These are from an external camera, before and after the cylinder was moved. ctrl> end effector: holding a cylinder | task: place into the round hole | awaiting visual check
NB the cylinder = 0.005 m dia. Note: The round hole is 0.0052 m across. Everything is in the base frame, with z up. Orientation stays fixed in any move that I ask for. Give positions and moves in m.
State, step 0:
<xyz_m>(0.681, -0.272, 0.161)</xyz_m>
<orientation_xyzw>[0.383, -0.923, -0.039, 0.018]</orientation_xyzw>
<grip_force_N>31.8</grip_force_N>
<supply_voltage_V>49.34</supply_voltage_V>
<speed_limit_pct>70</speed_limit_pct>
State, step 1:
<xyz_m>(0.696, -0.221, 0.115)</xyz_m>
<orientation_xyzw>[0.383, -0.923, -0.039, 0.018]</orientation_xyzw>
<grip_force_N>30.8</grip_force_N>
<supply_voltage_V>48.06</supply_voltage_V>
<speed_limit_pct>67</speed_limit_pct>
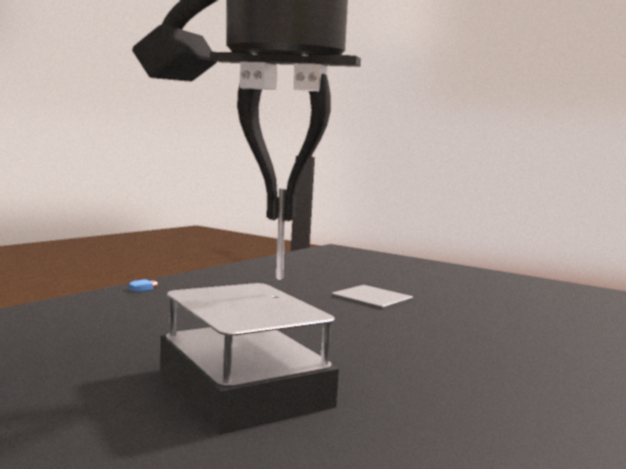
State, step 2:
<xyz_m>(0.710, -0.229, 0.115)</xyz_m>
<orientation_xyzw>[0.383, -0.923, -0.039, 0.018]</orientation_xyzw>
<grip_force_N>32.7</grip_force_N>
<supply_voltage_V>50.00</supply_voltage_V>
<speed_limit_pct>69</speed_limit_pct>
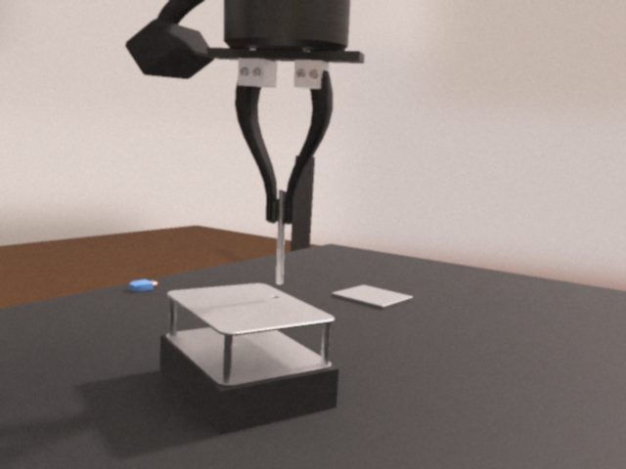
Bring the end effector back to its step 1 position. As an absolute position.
(0.696, -0.221, 0.115)
